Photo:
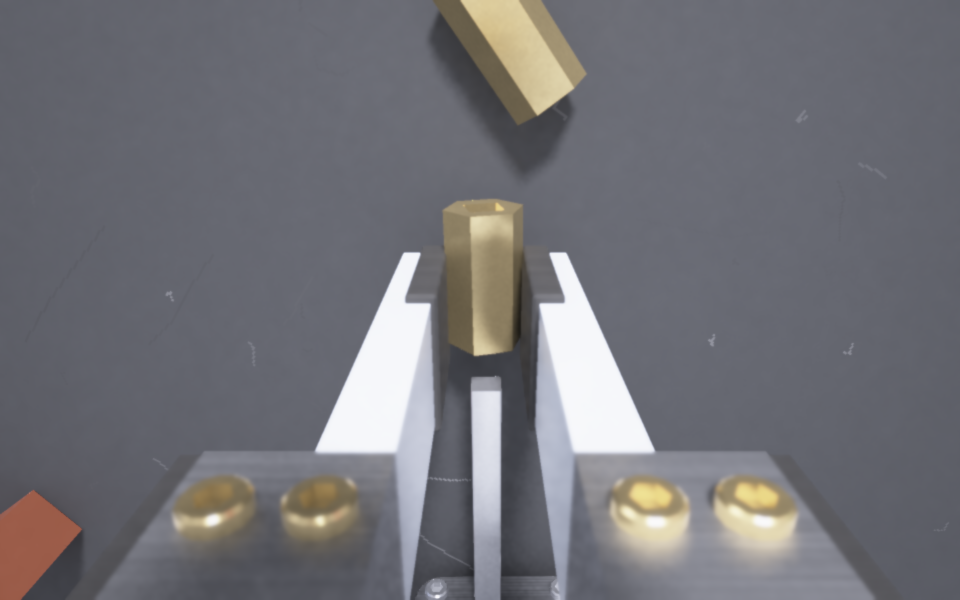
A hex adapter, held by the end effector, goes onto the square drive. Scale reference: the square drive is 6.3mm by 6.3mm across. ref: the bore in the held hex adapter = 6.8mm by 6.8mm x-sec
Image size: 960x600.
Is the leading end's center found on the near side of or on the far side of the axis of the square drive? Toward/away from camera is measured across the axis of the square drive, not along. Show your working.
Leading end at (485, 339), square drive at (486, 384)
Gap along the axis ≈ 9.8 mm
Pushed straight on, it lands at (486, 381)
Its miss has a component of 2.9 px to the far side
Scale that way ≈ 2.31 px/mm
Offset = 2.9 / 2.31 = 1.3 mm
Final answer: Far side
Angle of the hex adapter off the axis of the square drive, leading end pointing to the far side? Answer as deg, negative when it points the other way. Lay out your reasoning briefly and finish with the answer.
If it were straight, the hex adapter would be seen about 65° from end-on
It's seen about 64° from end-on
Its tail end leans 65 - 64 = 1° to the near side, so its leading end points to the far side
Final answer: 1
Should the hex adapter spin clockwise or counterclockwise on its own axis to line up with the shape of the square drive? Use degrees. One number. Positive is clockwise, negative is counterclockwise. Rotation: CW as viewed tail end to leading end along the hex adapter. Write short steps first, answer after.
Across its leading end, its midline runs from (450, 343) to (520, 335)
Matched to the square drive, that would run from (450, 340) to (521, 339)
So it's rolled about 13° counterclockwise
Final answer: 13
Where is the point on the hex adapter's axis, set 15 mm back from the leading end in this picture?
(484, 271)
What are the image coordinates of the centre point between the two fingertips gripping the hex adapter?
(484, 303)
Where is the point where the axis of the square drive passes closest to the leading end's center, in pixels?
(485, 342)
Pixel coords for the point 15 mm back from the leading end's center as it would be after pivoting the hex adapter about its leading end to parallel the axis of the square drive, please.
(485, 271)
